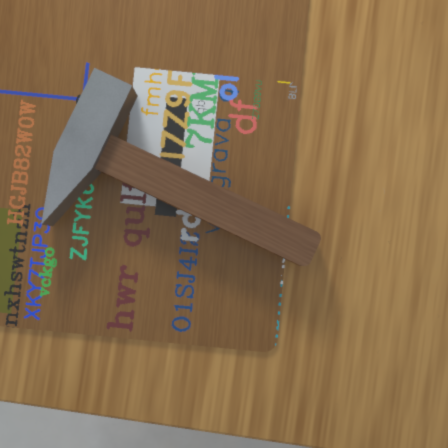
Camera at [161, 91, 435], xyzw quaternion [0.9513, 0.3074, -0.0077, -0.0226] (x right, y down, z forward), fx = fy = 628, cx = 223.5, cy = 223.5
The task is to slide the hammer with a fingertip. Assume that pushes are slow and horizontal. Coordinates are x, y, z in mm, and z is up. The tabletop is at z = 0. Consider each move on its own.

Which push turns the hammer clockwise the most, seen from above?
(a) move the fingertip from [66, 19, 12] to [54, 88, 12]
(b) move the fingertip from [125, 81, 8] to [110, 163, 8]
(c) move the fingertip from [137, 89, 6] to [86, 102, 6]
(a)

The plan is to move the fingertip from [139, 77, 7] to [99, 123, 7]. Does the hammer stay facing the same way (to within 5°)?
No

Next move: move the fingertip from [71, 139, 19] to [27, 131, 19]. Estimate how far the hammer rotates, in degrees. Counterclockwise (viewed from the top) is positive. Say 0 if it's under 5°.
28

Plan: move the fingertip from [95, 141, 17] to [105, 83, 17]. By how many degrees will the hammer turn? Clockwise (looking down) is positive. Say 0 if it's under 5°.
40

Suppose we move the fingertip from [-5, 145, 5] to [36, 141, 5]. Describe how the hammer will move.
It slides, and turns clockwise by about 30° (seen from above).
